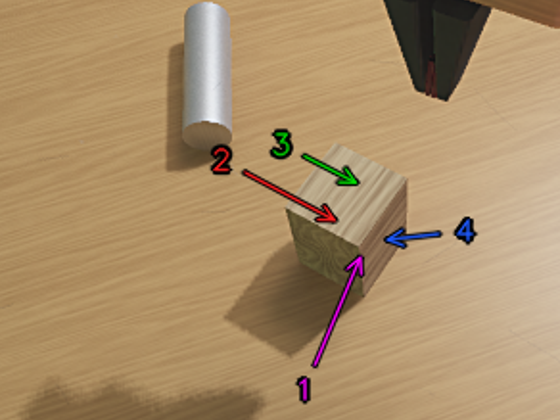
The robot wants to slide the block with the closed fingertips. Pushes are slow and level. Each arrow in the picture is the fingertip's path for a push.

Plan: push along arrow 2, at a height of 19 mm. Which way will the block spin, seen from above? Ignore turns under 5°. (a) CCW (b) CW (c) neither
c
